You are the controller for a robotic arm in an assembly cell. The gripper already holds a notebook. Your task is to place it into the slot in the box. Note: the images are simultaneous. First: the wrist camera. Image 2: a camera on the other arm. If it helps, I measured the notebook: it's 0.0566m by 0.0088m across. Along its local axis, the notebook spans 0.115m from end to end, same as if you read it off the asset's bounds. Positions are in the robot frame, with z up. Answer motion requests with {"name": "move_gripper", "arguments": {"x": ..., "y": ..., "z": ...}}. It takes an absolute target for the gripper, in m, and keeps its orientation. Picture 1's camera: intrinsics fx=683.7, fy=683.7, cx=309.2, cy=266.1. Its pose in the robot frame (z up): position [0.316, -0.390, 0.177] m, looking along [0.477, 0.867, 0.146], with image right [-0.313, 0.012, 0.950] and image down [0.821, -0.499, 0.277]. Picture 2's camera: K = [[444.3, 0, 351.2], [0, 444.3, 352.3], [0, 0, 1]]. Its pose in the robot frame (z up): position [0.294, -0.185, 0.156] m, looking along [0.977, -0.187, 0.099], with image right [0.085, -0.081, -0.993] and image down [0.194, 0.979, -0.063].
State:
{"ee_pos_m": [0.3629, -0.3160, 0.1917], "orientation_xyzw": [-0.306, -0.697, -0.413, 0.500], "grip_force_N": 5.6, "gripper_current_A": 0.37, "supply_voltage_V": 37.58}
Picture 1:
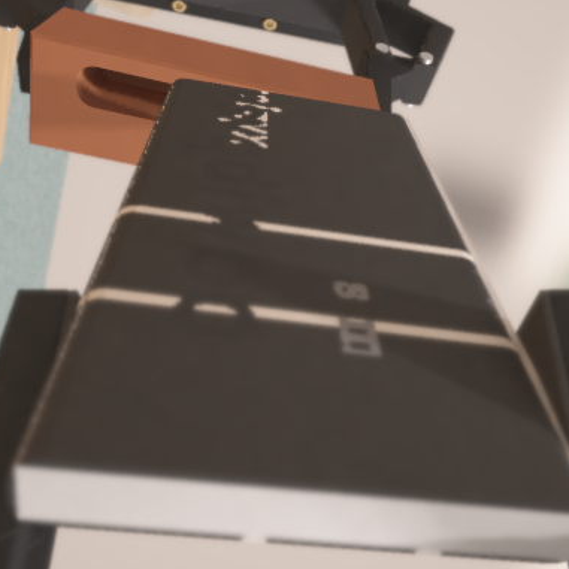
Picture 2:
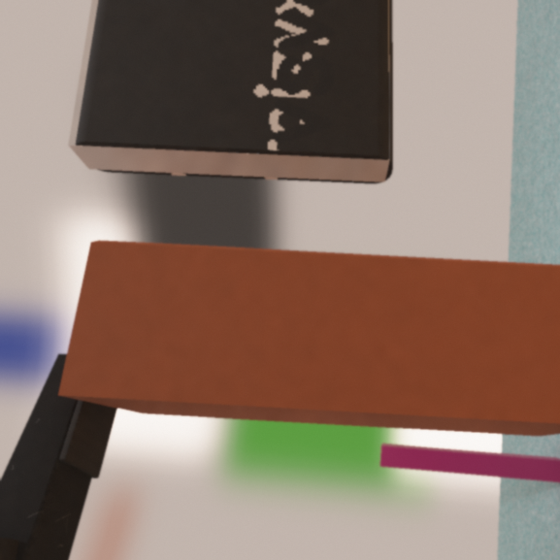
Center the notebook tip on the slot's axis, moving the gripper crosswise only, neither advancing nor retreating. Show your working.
Now at [0.3629, -0.3160, 0.1917]
Move by [0.0125, -0.0001, -0.0232]
x: 0.3629 + 0.0125 = 0.3754
y: -0.3160 - 0.0001 = -0.3161
z: 0.1917 - 0.0232 = 0.1685
=> {"name": "move_gripper", "arguments": {"x": 0.3754, "y": -0.3161, "z": 0.1685}}
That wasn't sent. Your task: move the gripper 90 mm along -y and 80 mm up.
{"name": "move_gripper", "arguments": {"x": 0.3629, "y": -0.4060, "z": 0.2717}}
